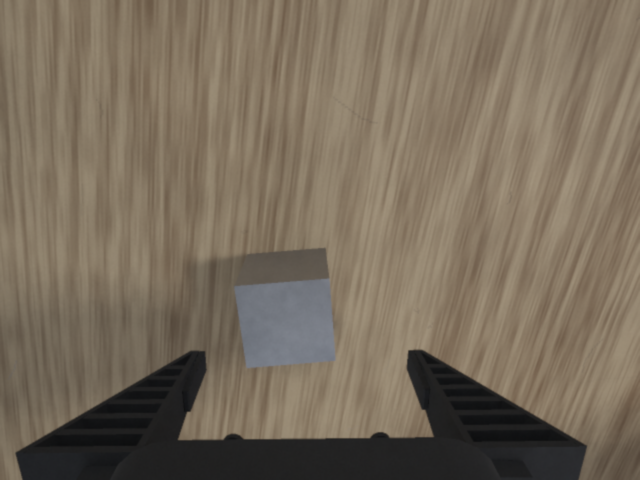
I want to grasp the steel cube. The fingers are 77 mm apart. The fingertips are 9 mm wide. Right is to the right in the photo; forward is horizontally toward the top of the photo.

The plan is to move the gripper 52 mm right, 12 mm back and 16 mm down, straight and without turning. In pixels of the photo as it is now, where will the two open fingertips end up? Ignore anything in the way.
[338, 359] and [514, 358]

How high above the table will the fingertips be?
23 mm

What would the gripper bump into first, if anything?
The steel cube

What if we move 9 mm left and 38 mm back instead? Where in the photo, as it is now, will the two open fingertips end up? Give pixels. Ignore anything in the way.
[191, 440] and [378, 438]

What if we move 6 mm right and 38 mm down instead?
[237, 313] and [400, 312]
